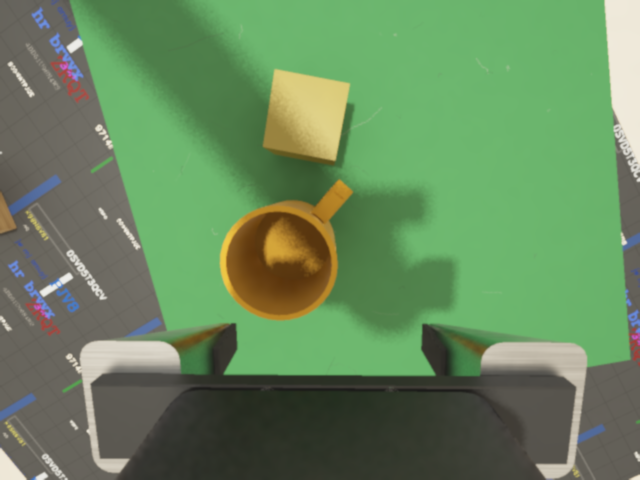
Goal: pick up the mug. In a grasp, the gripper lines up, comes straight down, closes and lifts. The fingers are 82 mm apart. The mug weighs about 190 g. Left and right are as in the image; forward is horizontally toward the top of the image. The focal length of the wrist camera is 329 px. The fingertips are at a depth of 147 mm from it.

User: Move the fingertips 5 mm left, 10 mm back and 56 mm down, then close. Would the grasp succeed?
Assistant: No.

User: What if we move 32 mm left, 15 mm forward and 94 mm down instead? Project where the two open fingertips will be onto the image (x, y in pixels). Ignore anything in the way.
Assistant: [227, 257] and [340, 257]

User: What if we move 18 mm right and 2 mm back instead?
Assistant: [277, 340] and [462, 341]

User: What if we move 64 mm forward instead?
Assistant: [231, 191] and [428, 190]

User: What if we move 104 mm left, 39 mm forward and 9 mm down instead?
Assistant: [17, 245] and [192, 245]

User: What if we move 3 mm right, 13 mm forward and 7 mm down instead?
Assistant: [247, 302] and [426, 302]

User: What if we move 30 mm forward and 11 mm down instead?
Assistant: [241, 263] and [417, 263]

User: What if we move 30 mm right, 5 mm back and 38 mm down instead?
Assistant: [308, 314] and [454, 314]

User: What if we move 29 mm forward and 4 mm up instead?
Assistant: [232, 276] and [427, 275]
